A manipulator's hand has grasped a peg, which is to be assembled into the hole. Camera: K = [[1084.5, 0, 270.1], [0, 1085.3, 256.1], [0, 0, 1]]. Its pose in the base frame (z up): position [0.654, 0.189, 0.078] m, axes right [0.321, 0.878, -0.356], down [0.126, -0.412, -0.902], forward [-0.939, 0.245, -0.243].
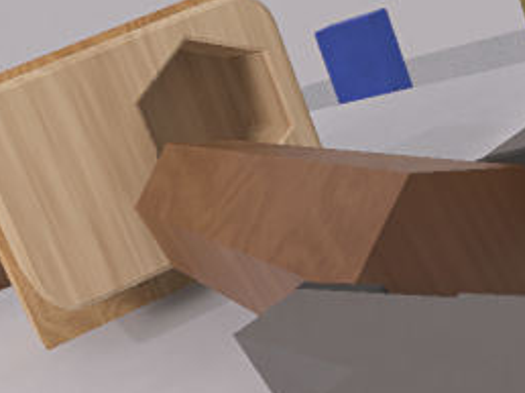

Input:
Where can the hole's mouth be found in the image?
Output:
(217, 115)

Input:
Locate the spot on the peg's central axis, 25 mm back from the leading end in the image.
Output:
(232, 211)

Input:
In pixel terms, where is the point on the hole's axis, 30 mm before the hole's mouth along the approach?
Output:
(252, 115)

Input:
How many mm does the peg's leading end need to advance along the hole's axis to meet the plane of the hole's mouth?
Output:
8.6 mm

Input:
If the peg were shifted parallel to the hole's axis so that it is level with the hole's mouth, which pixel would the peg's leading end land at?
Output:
(195, 200)

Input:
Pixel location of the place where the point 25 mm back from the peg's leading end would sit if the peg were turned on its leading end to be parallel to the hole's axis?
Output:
(232, 211)

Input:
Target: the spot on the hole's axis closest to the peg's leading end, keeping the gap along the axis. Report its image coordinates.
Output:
(226, 115)

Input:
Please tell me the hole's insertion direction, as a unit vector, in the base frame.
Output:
[-1.00, 0.00, 0.00]

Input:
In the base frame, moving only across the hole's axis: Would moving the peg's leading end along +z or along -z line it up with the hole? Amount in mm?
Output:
18.2 mm +z

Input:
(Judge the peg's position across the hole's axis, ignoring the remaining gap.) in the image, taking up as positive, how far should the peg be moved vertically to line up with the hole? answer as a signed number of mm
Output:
+22.8 mm

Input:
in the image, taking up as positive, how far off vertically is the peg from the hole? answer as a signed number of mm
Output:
-22.8 mm

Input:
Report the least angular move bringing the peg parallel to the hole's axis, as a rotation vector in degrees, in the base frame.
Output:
[0, 0, 0]

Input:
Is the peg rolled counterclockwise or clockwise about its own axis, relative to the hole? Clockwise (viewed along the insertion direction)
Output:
counterclockwise

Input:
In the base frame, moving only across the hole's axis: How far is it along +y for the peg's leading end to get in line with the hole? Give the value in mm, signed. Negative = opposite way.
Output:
14.0

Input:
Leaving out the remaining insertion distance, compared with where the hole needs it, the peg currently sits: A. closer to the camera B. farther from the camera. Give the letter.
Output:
A

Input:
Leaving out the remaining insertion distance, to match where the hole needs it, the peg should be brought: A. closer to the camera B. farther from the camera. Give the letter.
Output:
B
